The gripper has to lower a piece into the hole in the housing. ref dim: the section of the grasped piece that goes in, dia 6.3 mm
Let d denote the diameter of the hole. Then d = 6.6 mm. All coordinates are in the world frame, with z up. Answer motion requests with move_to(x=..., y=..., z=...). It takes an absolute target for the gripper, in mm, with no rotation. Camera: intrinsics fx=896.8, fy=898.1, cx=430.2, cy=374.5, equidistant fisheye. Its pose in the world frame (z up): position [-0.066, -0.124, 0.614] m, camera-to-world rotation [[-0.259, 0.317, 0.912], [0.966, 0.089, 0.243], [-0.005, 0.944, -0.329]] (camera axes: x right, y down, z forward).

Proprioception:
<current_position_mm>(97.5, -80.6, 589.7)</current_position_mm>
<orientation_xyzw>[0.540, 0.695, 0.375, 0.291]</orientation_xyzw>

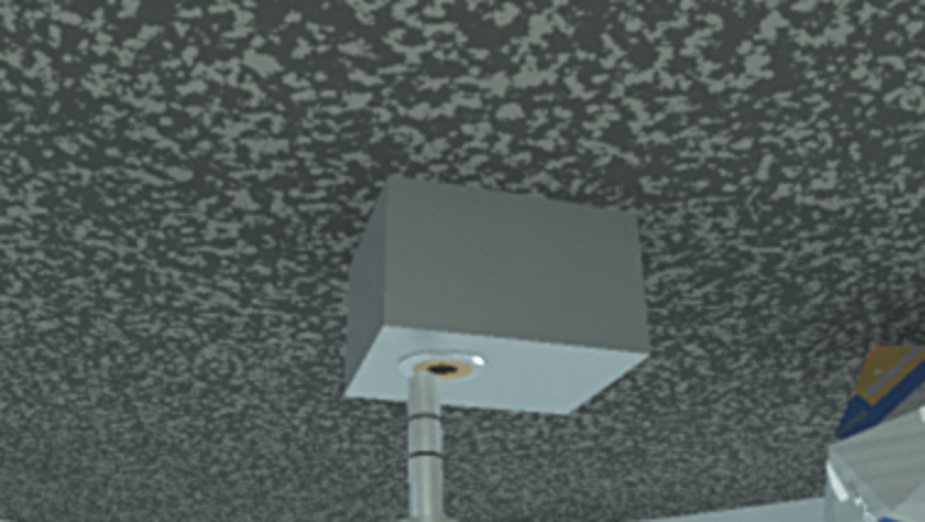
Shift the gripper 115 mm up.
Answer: move_to(x=97.5, y=-80.6, z=704.7)

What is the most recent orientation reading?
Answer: [0.540, 0.695, 0.375, 0.291]
